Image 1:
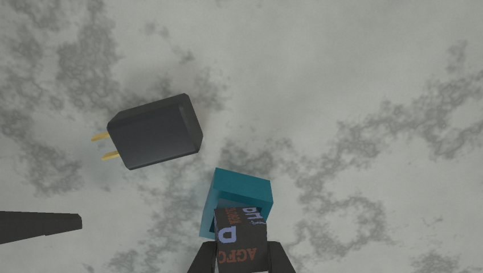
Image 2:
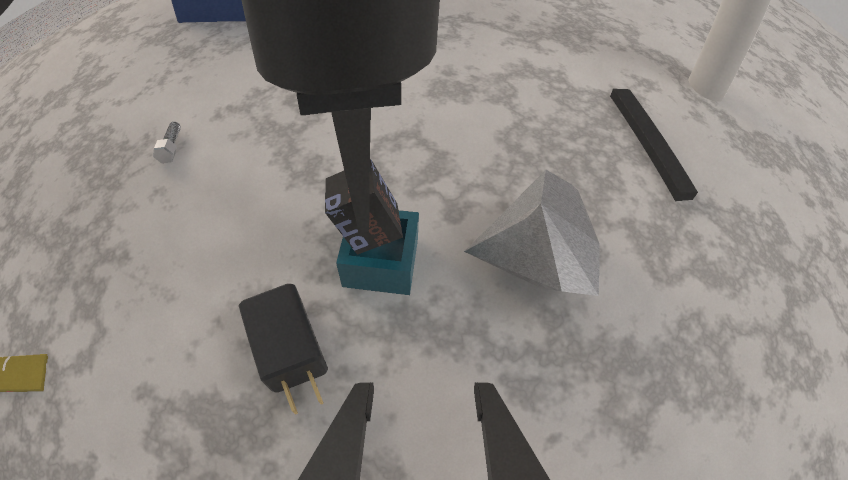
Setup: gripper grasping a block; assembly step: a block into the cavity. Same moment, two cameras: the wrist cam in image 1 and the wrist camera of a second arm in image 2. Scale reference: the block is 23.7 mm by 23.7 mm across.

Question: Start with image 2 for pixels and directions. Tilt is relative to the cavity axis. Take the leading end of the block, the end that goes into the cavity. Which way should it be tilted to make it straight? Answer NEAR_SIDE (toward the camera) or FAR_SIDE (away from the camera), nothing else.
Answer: FAR_SIDE
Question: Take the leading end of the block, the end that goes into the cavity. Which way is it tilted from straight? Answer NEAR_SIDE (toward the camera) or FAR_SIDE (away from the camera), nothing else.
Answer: NEAR_SIDE
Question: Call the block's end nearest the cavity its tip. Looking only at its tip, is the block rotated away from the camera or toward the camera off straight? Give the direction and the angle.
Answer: Toward the camera, 8°
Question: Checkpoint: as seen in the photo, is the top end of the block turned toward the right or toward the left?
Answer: left
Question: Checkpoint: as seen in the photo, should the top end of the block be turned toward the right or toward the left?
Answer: right
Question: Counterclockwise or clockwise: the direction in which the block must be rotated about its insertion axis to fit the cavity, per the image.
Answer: clockwise
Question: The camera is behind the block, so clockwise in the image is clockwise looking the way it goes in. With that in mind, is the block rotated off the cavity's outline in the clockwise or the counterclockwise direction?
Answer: It's rotated off in the counterclockwise direction.
